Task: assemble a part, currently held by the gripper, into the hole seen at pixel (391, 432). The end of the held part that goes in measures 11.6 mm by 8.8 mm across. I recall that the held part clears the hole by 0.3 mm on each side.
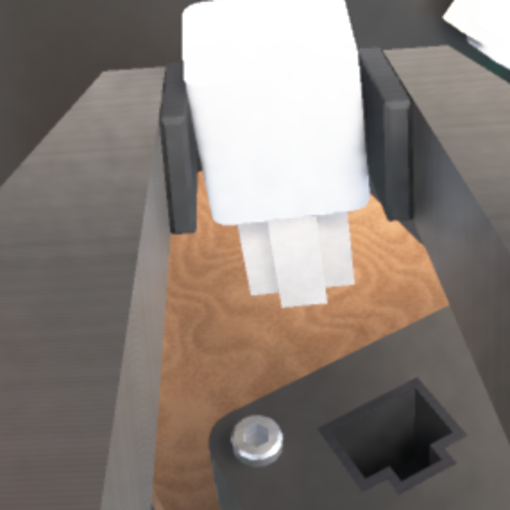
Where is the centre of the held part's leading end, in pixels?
(299, 269)

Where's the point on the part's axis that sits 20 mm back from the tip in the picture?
(280, 139)

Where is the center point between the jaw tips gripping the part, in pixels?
(275, 106)

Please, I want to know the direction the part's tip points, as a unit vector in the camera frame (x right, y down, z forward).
[0.19, 0.79, 0.58]

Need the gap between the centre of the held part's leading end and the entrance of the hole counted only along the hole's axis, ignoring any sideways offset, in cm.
1.9

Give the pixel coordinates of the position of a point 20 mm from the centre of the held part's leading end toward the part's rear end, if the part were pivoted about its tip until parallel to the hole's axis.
(289, 136)

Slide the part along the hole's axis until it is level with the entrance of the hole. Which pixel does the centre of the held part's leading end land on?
(307, 373)

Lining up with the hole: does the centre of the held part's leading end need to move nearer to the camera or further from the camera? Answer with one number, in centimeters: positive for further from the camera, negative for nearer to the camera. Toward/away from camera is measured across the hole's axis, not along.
-0.8

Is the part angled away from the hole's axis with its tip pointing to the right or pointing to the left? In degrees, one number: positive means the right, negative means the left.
3

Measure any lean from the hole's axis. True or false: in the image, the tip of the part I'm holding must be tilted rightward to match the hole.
False

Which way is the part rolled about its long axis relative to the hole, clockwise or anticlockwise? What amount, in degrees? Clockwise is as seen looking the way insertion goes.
26° clockwise

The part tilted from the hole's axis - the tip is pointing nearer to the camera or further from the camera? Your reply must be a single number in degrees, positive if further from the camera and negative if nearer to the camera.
1

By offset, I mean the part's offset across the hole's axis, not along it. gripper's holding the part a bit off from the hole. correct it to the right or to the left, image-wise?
to the right
